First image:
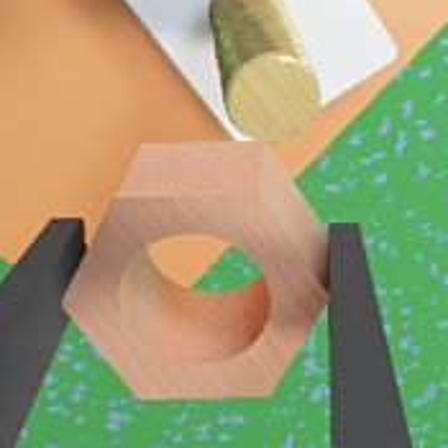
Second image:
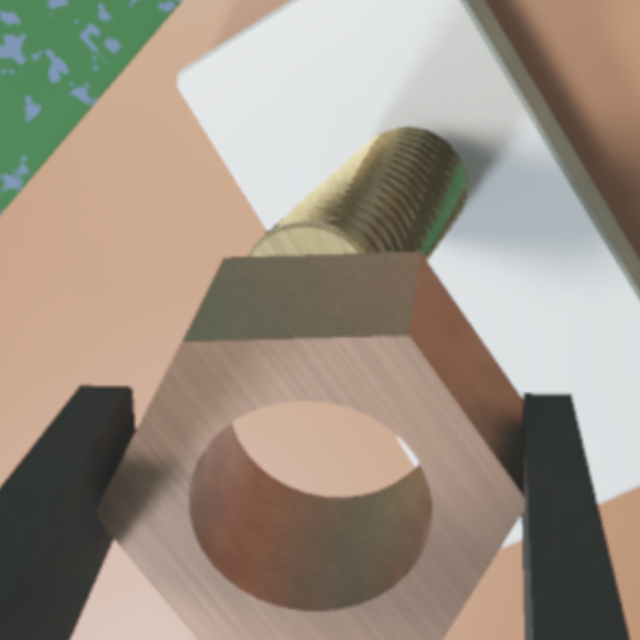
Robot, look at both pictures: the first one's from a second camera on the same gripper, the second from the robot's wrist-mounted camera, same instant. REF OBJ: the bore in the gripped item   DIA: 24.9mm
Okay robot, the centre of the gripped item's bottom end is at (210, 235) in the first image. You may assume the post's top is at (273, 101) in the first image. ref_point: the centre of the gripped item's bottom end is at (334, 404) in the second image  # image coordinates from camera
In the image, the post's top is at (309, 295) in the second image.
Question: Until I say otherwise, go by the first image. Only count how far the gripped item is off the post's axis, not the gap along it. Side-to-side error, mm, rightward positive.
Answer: -18.7 mm

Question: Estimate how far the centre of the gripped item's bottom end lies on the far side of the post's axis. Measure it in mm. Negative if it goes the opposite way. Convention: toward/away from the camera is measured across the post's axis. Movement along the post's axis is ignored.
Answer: 1.9

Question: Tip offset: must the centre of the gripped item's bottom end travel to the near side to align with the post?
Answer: yes

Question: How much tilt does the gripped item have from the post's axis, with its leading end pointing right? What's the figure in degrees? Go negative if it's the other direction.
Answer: 10

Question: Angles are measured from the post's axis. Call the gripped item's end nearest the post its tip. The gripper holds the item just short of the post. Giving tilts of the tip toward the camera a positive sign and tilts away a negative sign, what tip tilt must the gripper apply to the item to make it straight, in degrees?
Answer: +6°

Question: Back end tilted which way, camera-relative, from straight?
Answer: Toward the camera.
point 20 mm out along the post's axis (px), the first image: (286, 141)
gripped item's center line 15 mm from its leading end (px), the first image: (199, 282)
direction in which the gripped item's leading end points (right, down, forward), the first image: [0.01, -0.31, 0.95]
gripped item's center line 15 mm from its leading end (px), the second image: (317, 478)
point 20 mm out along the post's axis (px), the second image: (263, 346)
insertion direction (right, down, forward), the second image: [0.19, -0.22, 0.96]
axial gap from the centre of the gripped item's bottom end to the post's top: 44.8 mm
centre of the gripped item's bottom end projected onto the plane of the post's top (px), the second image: (424, 274)
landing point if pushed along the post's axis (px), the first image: (198, 124)

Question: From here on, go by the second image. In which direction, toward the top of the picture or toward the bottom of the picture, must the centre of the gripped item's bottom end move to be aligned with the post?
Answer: down
